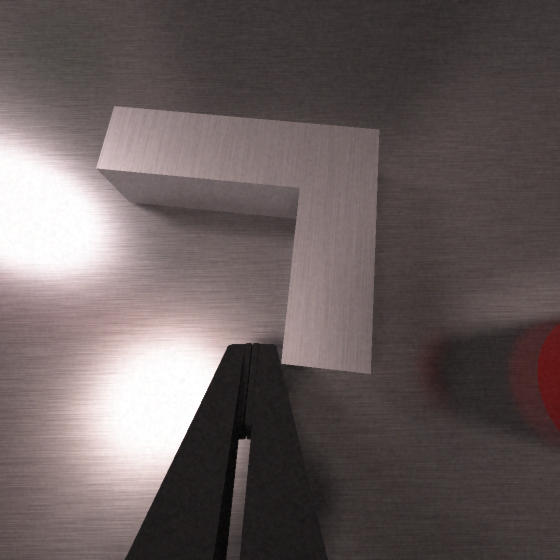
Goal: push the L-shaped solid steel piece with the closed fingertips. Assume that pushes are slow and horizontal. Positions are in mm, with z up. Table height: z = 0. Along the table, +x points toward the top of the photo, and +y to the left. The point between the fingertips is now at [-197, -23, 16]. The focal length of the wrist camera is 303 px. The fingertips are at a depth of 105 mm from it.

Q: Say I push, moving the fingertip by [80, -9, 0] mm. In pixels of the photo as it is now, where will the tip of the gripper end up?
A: [279, 151]

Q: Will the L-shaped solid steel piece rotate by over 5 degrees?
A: No

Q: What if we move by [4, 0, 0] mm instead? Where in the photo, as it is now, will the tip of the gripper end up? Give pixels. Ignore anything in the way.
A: [253, 339]

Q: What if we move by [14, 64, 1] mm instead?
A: [73, 309]
